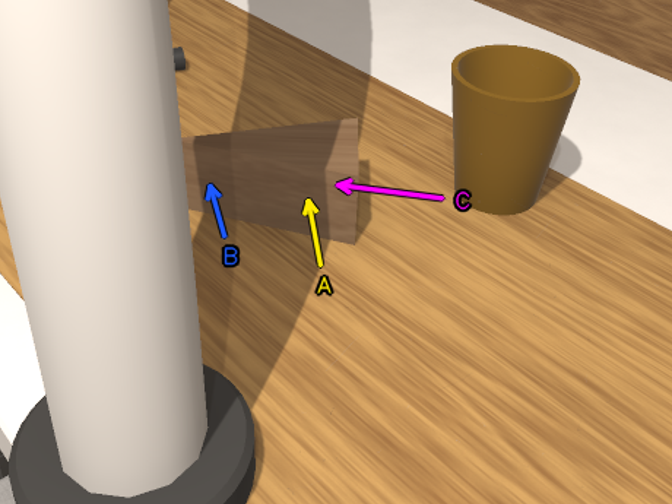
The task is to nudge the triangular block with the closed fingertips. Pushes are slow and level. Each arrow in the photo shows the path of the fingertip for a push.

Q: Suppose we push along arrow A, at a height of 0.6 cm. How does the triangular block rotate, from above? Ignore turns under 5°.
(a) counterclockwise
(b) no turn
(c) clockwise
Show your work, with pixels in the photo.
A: The push goes from [320, 265] to [308, 200].
In the photo, it goes mostly up.
The center of mass is at [294, 177]. Projected to the push's height, it's at [294, 201].
The push's line passes right of the center of mass.
Pushing up, right of the center of mass, turns it counterclockwise.
Answer: a
